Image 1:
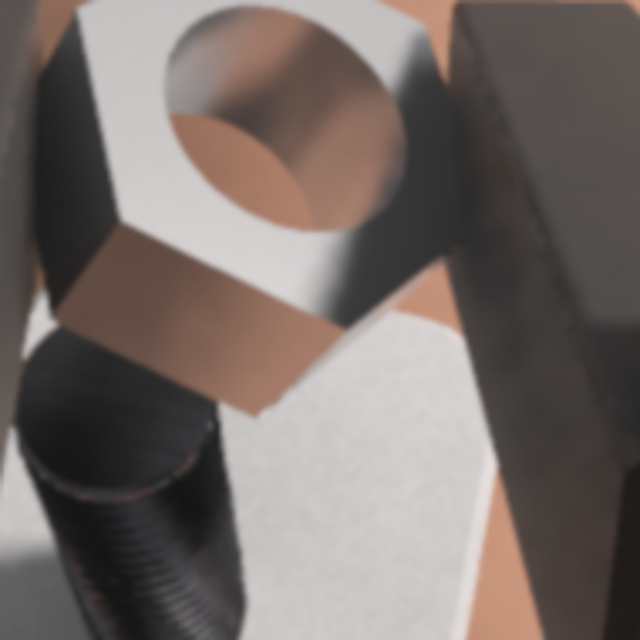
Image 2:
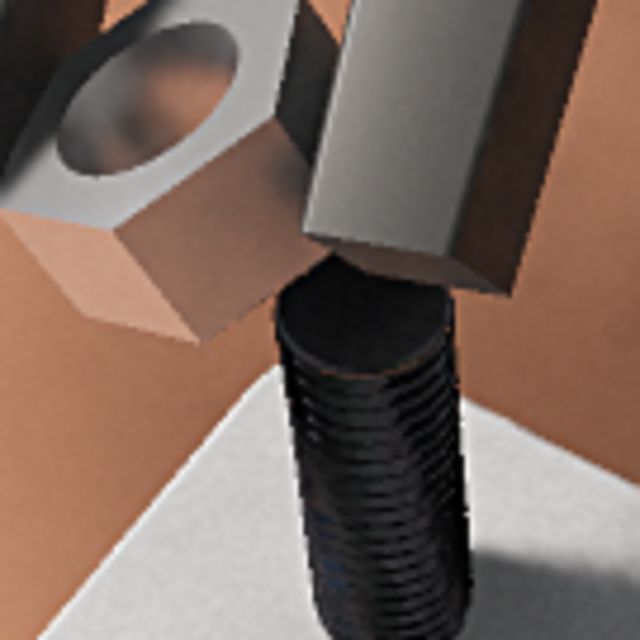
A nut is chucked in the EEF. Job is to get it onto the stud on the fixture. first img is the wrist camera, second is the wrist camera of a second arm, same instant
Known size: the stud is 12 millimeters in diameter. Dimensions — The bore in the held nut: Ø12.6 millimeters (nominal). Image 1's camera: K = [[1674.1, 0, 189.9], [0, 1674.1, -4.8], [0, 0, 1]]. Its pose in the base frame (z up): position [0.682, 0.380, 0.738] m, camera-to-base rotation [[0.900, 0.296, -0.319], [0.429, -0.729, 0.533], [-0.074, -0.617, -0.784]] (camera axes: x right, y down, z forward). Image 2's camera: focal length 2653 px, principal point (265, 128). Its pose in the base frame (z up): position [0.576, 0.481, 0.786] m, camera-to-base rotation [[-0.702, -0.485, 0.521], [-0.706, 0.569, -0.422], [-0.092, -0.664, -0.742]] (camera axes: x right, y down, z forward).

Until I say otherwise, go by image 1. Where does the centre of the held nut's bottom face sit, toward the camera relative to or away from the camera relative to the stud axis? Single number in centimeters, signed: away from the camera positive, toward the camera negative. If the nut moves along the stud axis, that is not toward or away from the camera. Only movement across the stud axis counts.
0.31
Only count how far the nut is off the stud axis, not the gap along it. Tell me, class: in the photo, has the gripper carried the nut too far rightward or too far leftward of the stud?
It has carried it too far rightward.
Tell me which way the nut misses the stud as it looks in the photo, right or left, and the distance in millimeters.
Right, 6.7 millimeters
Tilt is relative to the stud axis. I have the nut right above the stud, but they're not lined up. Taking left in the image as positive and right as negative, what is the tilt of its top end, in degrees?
-26°
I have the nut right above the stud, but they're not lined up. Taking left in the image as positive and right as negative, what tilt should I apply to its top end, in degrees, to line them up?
26°
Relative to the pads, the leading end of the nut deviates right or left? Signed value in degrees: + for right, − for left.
-22
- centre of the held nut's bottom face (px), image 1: (205, 217)
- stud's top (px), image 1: (111, 395)
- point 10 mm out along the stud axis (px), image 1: (90, 312)
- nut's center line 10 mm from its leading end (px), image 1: (285, 116)
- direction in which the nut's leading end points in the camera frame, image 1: [-0.37, 0.57, 0.73]
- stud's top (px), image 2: (362, 300)
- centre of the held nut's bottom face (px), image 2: (234, 212)
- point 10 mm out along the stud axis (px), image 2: (352, 200)
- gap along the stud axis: 1.18 cm
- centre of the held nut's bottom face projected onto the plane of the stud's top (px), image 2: (252, 330)
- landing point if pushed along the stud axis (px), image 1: (219, 323)
